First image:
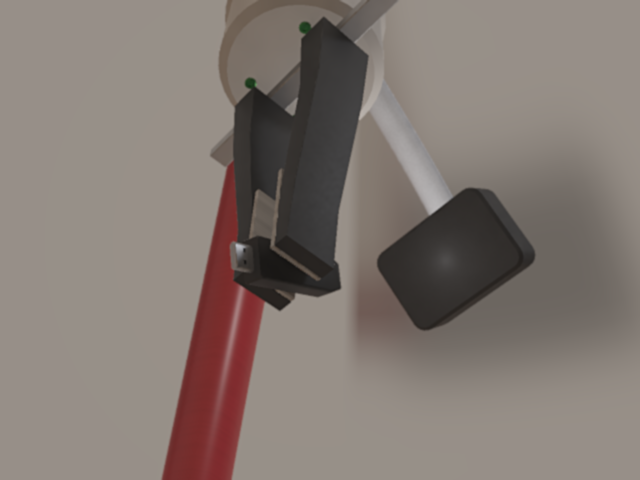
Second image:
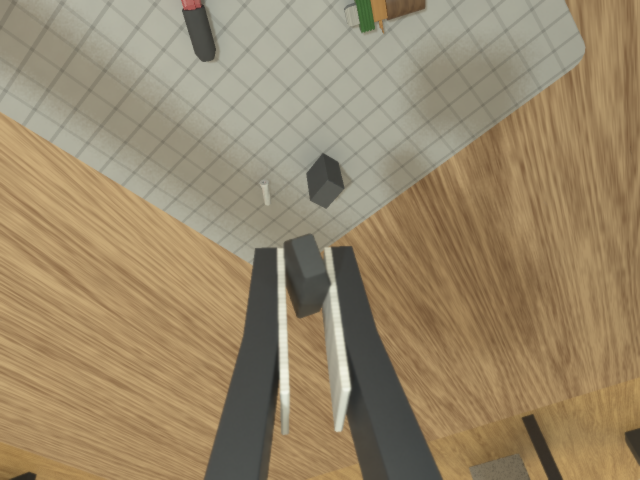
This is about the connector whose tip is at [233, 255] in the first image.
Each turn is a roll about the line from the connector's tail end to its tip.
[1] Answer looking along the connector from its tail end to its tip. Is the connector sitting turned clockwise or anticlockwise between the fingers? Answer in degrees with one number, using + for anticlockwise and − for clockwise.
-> +17.4
